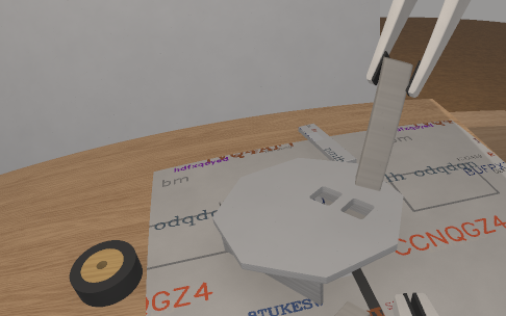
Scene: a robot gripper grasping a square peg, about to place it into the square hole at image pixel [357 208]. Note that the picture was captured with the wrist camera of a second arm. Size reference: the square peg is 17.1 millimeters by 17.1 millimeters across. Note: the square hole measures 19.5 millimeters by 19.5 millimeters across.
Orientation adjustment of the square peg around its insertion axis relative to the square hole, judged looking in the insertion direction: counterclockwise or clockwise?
clockwise
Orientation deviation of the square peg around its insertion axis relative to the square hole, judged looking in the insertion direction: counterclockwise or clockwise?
counterclockwise
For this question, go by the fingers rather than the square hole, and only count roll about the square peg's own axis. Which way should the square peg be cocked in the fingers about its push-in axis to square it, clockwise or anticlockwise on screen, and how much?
clockwise, 28°
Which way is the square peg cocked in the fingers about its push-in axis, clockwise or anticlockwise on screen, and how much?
anticlockwise, 28°
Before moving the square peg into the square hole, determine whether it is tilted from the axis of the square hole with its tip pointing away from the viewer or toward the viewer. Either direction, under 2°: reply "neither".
toward
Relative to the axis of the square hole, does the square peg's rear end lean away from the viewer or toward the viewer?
away
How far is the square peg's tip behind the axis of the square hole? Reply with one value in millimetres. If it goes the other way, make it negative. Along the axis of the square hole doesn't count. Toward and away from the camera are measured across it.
-9
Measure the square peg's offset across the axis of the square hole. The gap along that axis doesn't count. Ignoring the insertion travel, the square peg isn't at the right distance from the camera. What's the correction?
Move it farther from the camera.
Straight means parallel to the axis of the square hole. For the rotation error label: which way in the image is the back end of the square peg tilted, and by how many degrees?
Right, 12°
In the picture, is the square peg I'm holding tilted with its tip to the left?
Yes
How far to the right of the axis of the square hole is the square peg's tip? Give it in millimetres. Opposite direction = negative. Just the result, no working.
6
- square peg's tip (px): [367, 183]
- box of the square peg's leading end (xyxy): [354, 175, 380, 191]
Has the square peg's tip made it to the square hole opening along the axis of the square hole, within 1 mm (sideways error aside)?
no
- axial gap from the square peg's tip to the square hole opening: 28 mm
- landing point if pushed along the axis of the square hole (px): [365, 216]
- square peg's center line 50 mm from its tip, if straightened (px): [370, 114]
